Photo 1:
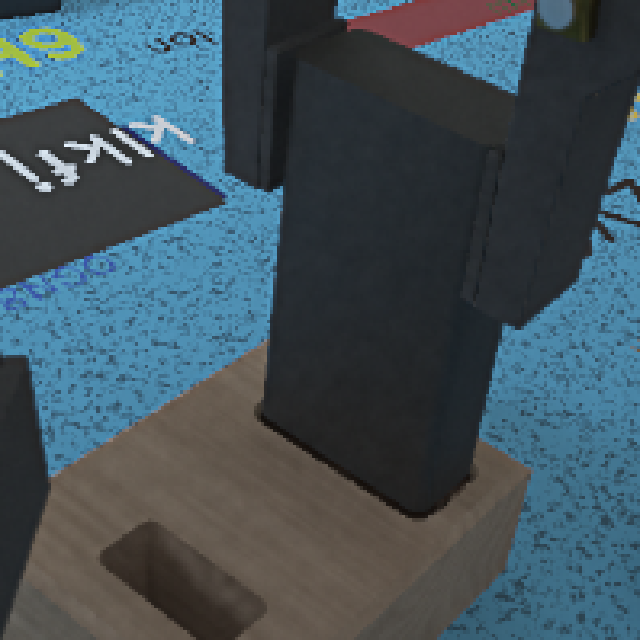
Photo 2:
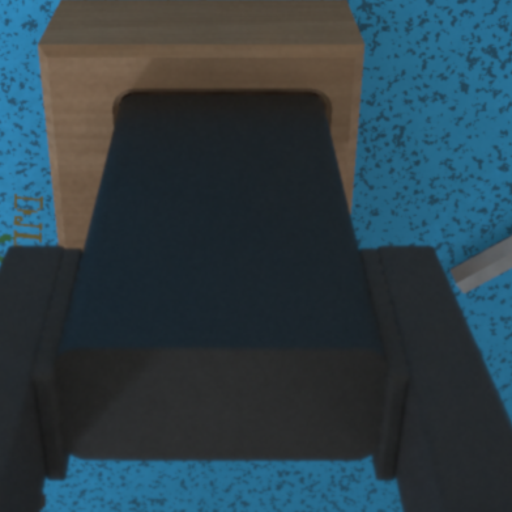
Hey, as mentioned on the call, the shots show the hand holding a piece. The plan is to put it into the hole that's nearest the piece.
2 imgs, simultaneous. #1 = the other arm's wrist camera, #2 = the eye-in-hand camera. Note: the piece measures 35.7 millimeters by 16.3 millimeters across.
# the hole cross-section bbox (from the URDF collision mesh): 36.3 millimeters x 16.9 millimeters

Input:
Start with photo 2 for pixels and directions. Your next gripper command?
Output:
It's lined up and straight, so push it straight in.
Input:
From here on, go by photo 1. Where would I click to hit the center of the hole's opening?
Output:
(364, 440)
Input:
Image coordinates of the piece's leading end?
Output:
(364, 438)
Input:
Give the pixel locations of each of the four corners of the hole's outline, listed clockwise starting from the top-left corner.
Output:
(252, 412), (315, 369), (478, 469), (420, 521)
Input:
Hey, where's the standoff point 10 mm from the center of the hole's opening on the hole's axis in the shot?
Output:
(371, 396)
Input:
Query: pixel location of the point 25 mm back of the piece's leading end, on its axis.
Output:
(383, 323)
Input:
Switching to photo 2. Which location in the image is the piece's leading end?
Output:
(221, 137)
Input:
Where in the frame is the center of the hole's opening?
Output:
(222, 138)
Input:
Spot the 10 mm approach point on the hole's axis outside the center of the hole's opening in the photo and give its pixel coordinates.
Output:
(222, 164)
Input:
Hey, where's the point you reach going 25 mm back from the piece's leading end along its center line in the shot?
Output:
(221, 209)
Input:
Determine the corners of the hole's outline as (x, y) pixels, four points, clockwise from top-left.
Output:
(117, 93), (327, 93), (322, 180), (122, 180)
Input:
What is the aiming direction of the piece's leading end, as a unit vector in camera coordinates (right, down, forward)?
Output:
[0.00, -0.49, 0.87]
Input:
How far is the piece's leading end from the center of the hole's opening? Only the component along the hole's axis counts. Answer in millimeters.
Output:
0.2 mm
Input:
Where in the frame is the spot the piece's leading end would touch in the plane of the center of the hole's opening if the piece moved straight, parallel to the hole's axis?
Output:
(221, 137)
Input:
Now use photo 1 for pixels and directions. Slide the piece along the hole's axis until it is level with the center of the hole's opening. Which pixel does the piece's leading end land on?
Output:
(364, 439)
